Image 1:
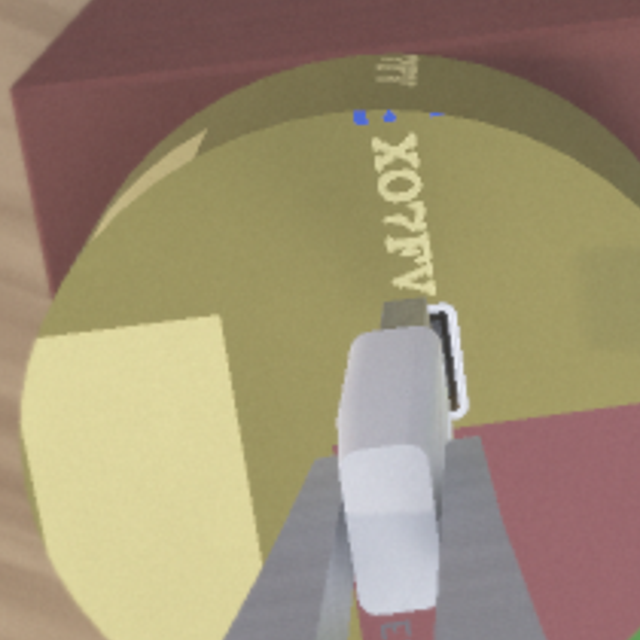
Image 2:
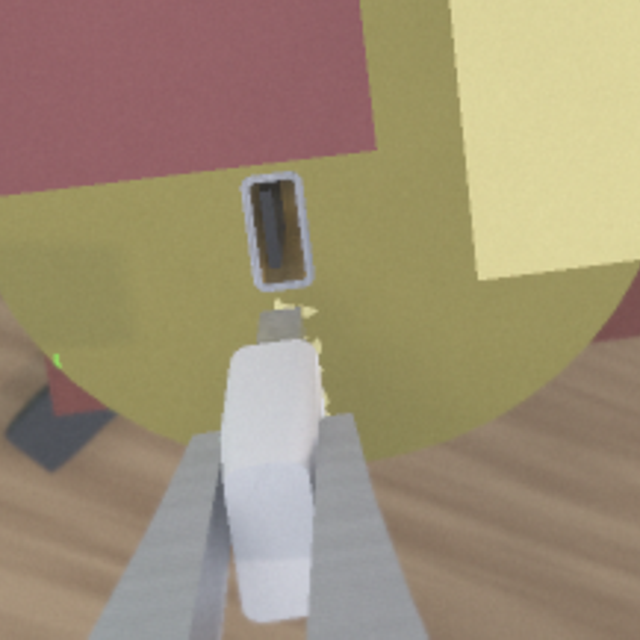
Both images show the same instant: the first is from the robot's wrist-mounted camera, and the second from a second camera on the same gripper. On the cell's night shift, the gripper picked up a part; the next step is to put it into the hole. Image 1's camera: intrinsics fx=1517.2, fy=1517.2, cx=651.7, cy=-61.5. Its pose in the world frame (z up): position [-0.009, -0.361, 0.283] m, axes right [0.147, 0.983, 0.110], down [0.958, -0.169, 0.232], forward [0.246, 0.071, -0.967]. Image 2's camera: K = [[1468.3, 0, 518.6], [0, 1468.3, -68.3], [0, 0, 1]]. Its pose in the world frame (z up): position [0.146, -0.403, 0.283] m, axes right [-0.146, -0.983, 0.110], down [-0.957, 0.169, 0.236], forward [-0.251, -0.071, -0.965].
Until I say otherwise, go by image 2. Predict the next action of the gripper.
Shift the part 2.3 mm left and 8.4 mm toward the camera. Then slide it straight in.
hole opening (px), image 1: (431, 363)
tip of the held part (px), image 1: (412, 351)
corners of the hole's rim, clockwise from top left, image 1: (401, 316), (447, 310), (460, 410), (415, 416)
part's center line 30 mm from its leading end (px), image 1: (393, 526)
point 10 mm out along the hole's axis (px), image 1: (428, 411)
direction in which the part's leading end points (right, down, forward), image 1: [-0.10, -0.22, 0.97]
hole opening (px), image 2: (278, 232)
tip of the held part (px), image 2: (287, 358)
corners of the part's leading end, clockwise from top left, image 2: (259, 311), (301, 305), (315, 405), (273, 411)
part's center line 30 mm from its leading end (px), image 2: (275, 538)
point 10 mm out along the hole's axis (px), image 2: (273, 272)
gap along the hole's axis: 12.9 mm
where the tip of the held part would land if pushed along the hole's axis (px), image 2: (292, 300)
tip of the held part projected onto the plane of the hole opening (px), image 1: (417, 293)
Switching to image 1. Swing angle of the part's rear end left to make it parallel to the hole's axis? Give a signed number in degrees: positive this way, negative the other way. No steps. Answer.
0
